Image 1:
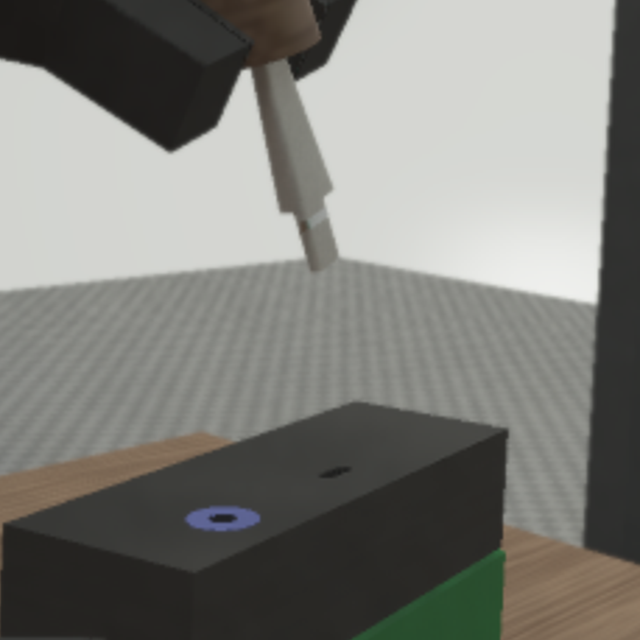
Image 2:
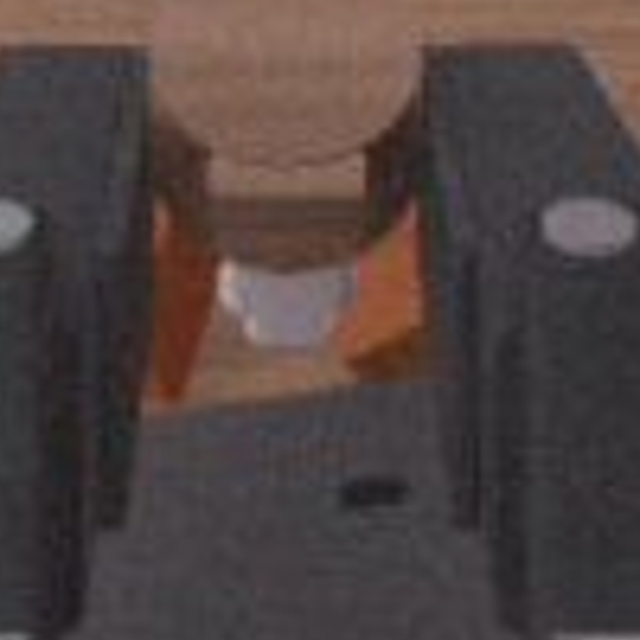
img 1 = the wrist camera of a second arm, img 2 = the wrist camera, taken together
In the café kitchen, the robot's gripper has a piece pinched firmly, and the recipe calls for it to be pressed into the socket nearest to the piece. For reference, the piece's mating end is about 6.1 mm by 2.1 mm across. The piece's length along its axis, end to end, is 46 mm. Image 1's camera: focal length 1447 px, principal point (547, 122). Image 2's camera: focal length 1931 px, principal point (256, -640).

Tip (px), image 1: (325, 264)
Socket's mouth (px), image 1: (334, 472)
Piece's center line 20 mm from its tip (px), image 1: (287, 132)
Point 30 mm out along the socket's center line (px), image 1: (345, 265)
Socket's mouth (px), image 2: (372, 492)
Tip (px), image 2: (287, 331)
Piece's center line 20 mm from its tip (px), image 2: (287, 226)
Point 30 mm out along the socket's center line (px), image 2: (254, 318)
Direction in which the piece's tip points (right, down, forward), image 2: [0.01, 0.71, 0.70]
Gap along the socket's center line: 30.3 mm
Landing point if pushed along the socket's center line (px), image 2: (404, 506)
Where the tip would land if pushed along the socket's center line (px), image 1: (314, 474)
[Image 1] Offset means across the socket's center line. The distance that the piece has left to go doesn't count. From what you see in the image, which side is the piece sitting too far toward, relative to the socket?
The left
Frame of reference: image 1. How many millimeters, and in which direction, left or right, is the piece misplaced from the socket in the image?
2.8 mm, left
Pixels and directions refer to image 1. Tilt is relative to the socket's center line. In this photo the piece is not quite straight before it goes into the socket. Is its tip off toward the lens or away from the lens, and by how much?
Away from the lens, 11°
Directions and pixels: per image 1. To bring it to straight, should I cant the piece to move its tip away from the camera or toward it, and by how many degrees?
Tip toward the camera, 11°
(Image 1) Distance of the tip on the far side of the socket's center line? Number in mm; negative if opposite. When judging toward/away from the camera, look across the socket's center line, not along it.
-1.5
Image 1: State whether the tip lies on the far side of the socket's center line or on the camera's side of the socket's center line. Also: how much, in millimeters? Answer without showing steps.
1.5 mm to the camera's side
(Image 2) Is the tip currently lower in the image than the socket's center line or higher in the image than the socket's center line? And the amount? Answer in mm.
1.6 mm lower
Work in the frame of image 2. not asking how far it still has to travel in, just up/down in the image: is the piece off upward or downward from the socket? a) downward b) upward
a
